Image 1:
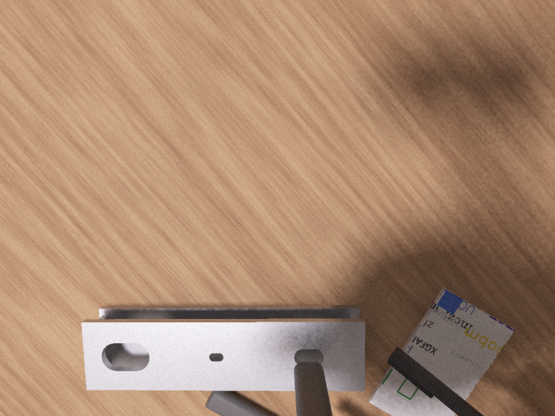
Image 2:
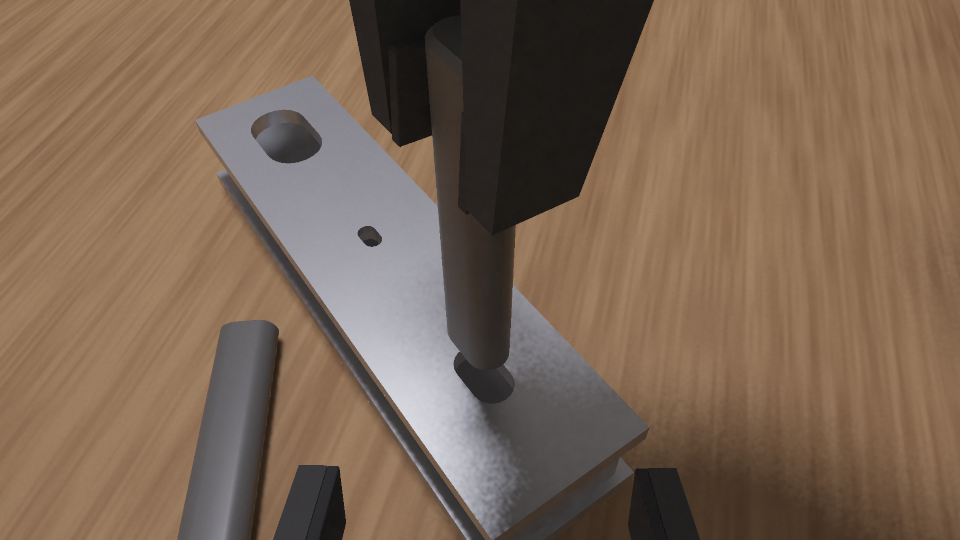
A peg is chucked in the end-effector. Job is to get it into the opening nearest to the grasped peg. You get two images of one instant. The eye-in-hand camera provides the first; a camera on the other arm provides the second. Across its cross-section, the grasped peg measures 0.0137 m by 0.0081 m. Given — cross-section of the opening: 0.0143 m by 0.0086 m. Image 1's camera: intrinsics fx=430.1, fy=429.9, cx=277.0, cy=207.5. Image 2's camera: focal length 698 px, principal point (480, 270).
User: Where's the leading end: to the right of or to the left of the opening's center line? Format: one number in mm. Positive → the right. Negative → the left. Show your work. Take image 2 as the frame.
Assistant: Leading end at (478, 342), opening at (483, 373)
Gap along the axis ≈ 10.4 mm
Pushed straight in, it lands at (479, 373)
Its miss has a component of 4.5 px to the left
Scale that way ≈ 5.14 px/mm
Offset = 4.5 / 5.14 = 0.9 mm
=> -0.9
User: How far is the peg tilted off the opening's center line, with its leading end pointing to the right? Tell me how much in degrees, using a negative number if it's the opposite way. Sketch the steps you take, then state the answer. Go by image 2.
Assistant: Leading end at (478, 342)
30 mm back along its center line: (476, 234)
If it were straight, that would be at (473, 228)
The difference has a component of 2.4 px to the right
At about 6.67 px/mm, that's 2.4 / 6.67 = 0.4 mm
Its tail end leans asin(0.4 / 30) = 1° that way, so its leading end points to the left
=> -1
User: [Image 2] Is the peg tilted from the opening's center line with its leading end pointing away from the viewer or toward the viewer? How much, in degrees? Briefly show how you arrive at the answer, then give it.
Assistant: Leading end at (478, 342)
30 mm back along its center line: (476, 234)
If it were straight, that would be at (473, 228)
The difference has a component of 5.3 px toward the viewer
At about 4.81 px/mm, that's 5.3 / 4.81 = 1.1 mm
Its tail end leans asin(1.1 / 30) = 2° that way, so its leading end points away from the viewer
=> away, 2°
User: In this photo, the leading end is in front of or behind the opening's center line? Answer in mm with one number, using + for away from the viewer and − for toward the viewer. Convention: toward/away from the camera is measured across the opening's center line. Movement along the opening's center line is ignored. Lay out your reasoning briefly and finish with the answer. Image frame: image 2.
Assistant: Image 2: leading end at (478, 342), opening at (483, 373)
Image 1: leading end at (308, 369), opening at (308, 357)
Let g be the gap along the axis, d the offset away from image 2's camera, and s the offset to the right in image 2
s ≈ -0.9 mm
In image 2 it looks 5.6 mm out along the axis: 0.53 g + 0.85 d + 0.01 s = 5.6
In image 1 it looks 5.2 mm out along the axis: 0.44 g - 0.53 d - 0.72 s = 5.2
Solving: g = 10.4 mm, d = 0.1 mm
=> 0.1
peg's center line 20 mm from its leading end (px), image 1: (311, 393)
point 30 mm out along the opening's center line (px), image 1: (311, 391)
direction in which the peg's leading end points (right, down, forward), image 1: [0.01, -0.13, 0.99]
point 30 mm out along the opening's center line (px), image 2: (480, 273)
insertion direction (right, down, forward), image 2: [0.02, 0.65, 0.76]
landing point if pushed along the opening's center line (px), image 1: (307, 358)
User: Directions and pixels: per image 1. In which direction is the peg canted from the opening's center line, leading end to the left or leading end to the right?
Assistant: left
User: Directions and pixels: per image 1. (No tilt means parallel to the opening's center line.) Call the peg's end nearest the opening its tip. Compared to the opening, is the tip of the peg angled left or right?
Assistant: Left.
